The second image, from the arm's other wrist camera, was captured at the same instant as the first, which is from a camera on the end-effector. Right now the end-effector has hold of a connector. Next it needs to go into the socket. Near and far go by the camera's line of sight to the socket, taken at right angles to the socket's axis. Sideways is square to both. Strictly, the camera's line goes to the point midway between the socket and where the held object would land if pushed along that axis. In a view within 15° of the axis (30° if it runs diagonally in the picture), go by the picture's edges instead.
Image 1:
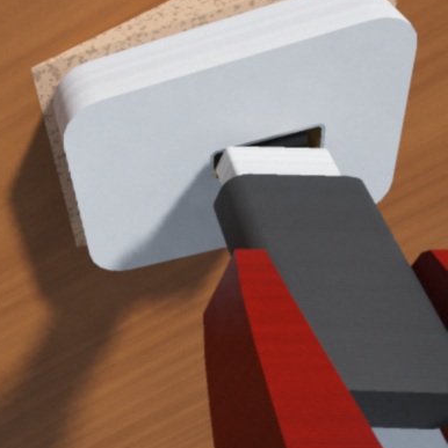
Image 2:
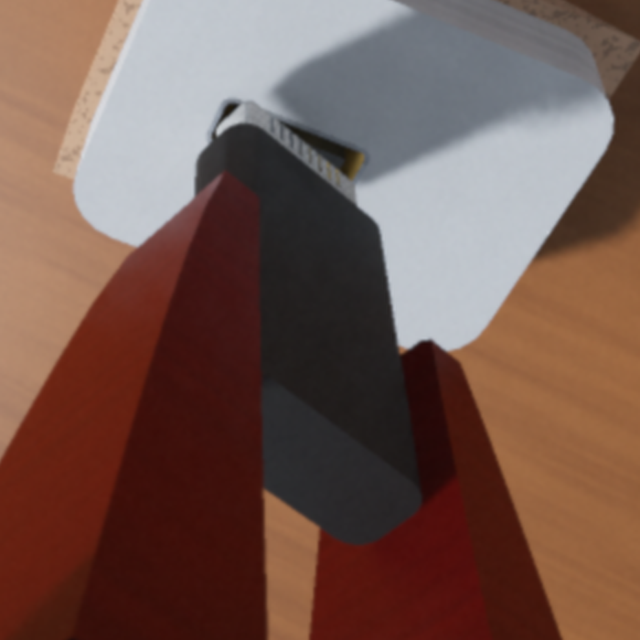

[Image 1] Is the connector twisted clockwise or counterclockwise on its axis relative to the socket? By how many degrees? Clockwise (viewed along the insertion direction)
Clockwise, 20°
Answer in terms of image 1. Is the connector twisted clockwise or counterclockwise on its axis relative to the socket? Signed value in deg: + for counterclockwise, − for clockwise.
-20
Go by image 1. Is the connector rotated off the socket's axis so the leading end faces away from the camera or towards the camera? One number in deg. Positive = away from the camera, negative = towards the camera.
-1
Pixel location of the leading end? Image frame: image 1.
(270, 159)
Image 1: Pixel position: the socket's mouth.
(266, 152)
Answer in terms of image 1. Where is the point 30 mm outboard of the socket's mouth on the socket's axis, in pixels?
(340, 281)
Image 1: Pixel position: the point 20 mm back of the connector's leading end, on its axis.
(309, 246)
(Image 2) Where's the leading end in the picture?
(286, 157)
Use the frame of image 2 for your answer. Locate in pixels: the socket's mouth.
(287, 147)
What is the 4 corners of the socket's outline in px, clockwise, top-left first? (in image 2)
(228, 99), (367, 154), (345, 193), (208, 140)
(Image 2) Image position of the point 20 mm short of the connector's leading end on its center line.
(292, 261)
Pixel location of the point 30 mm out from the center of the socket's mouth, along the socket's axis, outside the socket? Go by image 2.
(277, 312)
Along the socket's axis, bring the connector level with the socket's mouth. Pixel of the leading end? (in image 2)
(287, 148)
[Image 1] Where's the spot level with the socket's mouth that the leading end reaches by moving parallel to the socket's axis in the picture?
(266, 152)
